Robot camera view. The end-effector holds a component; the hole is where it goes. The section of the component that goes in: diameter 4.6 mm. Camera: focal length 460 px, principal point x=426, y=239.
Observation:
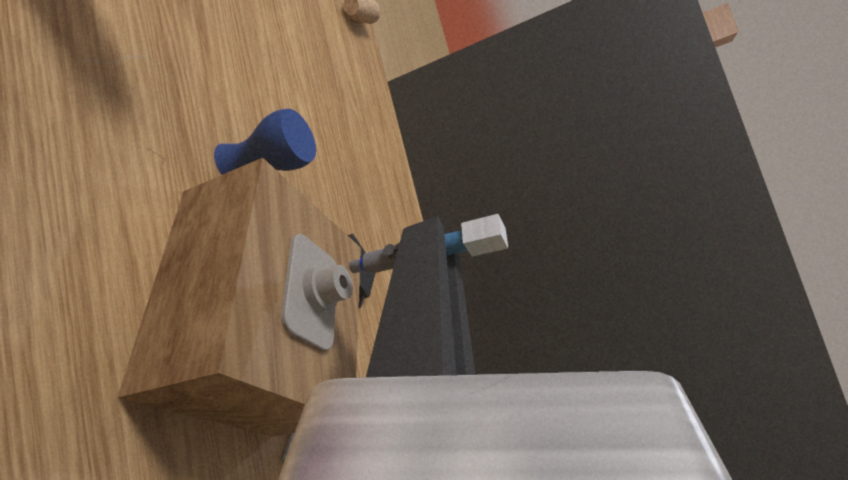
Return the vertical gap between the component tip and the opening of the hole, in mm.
4.9 mm
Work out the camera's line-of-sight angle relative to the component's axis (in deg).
62°
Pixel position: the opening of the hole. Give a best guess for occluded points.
x=343, y=281
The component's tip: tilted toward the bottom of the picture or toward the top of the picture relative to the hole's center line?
up
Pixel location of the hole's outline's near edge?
x=339, y=282
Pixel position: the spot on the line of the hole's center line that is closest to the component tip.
x=354, y=278
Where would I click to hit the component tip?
x=352, y=267
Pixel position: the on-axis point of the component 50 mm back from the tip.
x=486, y=235
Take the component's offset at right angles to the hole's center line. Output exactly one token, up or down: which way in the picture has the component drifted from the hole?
up
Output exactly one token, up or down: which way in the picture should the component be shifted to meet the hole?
down
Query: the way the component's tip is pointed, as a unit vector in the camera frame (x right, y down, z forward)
[-0.92, 0.23, 0.31]
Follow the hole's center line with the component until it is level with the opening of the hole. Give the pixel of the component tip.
x=340, y=270
